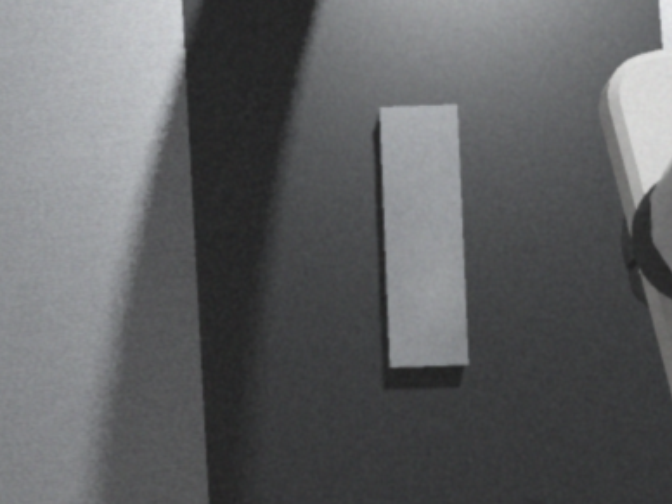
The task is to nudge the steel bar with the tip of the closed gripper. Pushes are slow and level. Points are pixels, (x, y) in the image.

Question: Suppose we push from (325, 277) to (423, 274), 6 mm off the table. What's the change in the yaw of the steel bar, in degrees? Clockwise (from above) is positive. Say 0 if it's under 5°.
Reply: -19
